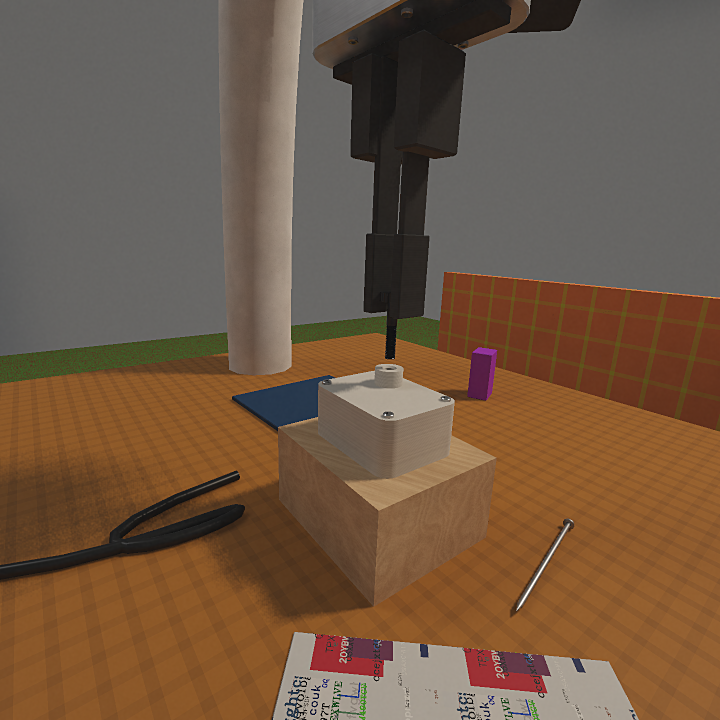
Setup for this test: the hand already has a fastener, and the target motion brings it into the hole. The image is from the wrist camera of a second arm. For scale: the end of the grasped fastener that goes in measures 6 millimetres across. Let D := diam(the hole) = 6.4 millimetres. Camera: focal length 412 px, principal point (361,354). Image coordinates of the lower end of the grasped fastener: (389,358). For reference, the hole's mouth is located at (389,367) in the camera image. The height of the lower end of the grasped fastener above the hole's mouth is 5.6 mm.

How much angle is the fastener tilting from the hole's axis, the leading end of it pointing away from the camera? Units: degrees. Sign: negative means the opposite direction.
0
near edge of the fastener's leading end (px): (389,359)
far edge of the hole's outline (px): (389,366)
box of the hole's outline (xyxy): [383, 366, 394, 369]
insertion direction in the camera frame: [-0.04, 0.96, 0.26]
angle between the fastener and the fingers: 0°
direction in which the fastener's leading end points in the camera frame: [-0.03, 0.97, 0.26]
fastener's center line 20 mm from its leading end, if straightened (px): (391,323)
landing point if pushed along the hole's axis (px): (389,367)
